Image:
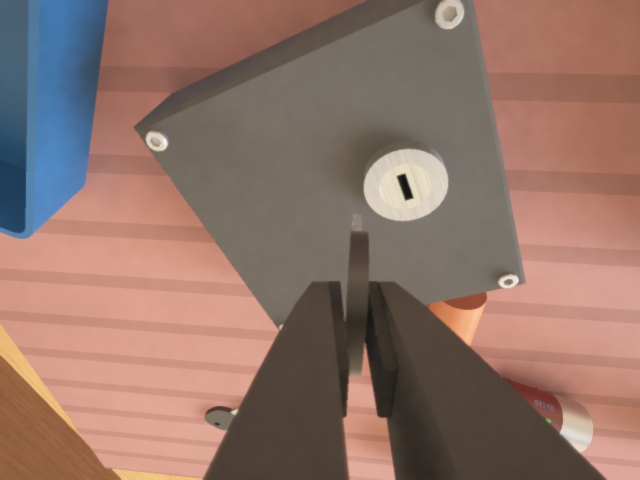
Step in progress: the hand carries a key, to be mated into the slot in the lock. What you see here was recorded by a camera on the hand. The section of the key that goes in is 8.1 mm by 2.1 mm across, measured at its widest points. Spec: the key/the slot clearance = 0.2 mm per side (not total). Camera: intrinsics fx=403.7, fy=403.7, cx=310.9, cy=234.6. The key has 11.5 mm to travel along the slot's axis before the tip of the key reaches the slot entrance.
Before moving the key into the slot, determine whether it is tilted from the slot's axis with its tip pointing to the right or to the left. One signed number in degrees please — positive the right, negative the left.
-1
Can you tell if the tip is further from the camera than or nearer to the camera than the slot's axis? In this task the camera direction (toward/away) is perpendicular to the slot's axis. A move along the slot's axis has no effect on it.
further
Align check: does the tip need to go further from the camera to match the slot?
no
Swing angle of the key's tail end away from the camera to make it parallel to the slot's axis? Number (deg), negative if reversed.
+12
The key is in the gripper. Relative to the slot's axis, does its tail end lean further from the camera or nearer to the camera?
nearer
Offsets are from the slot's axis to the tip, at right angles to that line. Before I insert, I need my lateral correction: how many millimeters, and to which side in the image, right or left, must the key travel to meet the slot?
13.2 mm, right
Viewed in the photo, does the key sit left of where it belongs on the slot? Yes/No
Yes
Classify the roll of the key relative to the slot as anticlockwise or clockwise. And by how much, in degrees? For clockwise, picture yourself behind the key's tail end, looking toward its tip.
clockwise, 24°
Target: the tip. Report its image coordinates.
(356, 222)
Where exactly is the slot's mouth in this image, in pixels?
(405, 187)
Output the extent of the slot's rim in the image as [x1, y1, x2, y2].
[396, 172, 414, 200]
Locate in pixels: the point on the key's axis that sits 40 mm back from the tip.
(354, 317)
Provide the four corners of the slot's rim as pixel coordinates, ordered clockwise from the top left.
(396, 175), (405, 172), (414, 198), (405, 200)
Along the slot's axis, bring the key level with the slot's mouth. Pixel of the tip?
(357, 198)
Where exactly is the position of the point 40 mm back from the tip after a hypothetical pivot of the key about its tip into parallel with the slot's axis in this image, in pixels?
(353, 351)
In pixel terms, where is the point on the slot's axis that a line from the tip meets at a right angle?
(409, 210)
